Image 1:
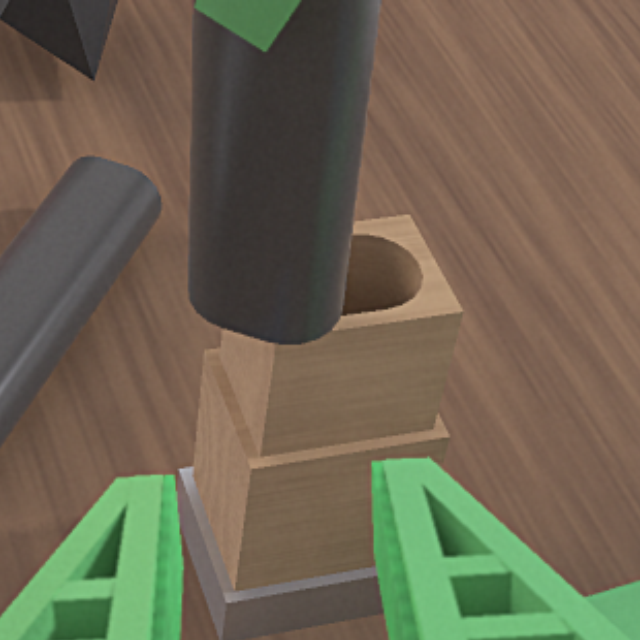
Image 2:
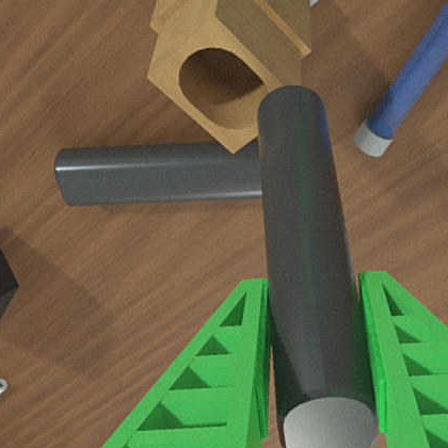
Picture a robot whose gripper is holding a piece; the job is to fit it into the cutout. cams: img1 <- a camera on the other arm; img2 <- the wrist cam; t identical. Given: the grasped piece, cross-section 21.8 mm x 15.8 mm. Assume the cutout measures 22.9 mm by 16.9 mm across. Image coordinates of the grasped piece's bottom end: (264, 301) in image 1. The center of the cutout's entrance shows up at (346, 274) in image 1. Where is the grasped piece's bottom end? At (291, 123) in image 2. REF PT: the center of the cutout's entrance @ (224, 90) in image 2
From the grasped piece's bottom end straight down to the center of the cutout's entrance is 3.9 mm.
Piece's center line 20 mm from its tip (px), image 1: (272, 192)
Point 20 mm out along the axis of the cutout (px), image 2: (218, 141)
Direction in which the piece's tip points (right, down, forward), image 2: [-0.06, -0.73, 0.68]
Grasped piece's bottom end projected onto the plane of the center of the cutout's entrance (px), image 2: (291, 114)
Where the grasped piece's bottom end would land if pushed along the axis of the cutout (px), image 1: (262, 322)

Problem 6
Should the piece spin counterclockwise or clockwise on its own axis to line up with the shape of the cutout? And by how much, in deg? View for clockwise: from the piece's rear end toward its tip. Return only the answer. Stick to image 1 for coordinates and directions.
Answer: Counterclockwise, 37°

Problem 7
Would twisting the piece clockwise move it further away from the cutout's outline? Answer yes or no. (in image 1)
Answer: Yes

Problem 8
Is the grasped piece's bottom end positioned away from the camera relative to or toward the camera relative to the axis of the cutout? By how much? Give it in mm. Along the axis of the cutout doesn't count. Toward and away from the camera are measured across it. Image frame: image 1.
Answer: Toward, 12.9 mm

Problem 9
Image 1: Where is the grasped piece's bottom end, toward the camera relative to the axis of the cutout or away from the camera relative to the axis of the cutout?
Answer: Toward

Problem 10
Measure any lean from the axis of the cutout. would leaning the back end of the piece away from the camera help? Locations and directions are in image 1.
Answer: yes

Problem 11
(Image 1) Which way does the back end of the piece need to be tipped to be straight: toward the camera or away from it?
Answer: The back end needs to be tipped away from the camera.

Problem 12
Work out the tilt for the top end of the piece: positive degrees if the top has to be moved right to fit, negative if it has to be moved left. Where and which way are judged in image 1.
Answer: +2°

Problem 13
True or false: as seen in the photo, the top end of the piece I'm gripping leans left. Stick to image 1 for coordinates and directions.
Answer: True

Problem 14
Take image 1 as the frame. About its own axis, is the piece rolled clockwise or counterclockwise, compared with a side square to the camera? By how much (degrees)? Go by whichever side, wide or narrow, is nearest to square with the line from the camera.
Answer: Clockwise, 18°

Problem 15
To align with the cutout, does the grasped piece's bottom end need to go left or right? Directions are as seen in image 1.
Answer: Right

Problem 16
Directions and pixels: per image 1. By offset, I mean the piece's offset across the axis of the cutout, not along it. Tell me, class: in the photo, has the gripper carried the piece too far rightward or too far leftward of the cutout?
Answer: It has carried it too far leftward.

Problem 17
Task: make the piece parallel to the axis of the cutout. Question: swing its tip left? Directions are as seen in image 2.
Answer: No

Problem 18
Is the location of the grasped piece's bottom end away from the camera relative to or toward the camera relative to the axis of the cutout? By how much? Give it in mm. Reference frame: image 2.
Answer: Away, 5.0 mm

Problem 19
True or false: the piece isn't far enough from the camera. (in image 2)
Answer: False
